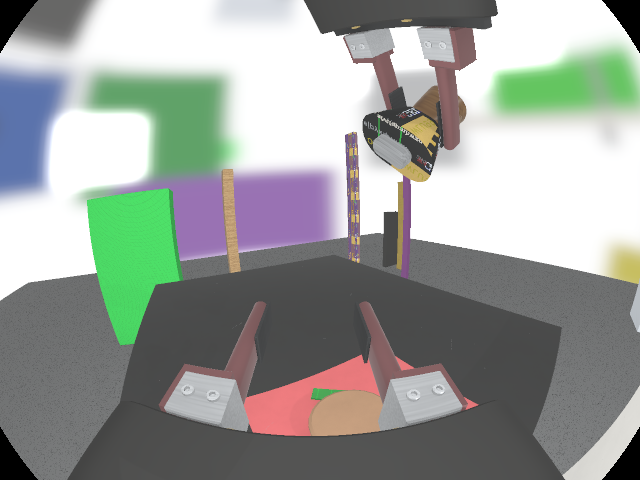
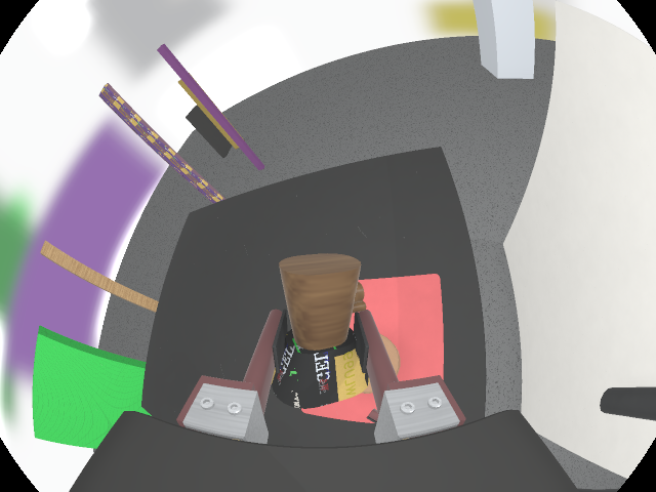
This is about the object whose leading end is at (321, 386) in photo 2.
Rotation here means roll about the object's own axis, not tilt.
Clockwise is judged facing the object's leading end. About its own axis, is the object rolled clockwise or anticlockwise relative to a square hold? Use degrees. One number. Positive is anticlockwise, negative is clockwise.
-19.4
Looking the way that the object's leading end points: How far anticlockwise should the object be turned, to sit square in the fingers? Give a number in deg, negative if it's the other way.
-19.4
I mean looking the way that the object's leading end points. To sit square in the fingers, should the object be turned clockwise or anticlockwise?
clockwise
